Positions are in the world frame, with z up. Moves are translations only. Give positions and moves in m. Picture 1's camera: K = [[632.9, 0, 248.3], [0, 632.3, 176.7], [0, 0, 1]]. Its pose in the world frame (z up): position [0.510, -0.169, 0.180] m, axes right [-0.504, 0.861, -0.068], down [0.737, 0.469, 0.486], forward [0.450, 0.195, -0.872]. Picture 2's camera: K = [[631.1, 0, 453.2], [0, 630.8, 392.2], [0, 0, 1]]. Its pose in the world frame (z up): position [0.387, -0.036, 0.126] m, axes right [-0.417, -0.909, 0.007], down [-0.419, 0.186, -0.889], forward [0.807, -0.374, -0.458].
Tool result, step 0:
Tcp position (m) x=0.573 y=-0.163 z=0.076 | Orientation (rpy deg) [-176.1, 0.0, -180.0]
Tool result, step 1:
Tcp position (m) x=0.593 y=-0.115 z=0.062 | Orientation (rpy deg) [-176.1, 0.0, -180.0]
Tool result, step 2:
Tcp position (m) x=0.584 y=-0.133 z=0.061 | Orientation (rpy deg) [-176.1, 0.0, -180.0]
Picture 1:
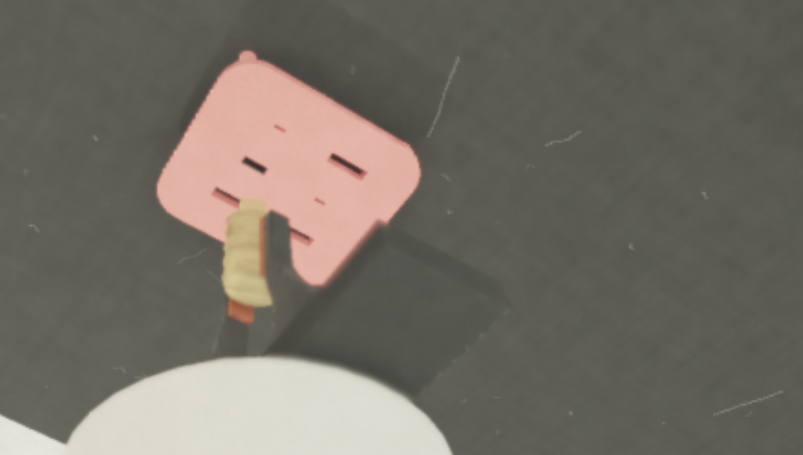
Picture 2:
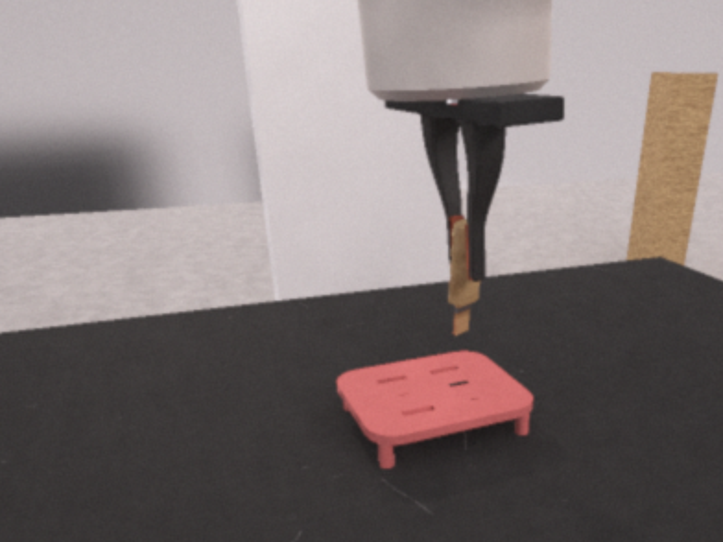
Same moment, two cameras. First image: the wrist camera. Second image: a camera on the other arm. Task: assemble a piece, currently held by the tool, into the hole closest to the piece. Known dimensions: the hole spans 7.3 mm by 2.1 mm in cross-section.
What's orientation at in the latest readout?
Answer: [-176.1, 0.0, -180.0]
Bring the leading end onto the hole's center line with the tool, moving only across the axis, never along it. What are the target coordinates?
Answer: x=0.586 y=-0.133 z=0.061
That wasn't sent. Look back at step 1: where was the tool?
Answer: x=0.593 y=-0.115 z=0.062
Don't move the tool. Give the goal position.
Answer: x=0.584 y=-0.133 z=0.061
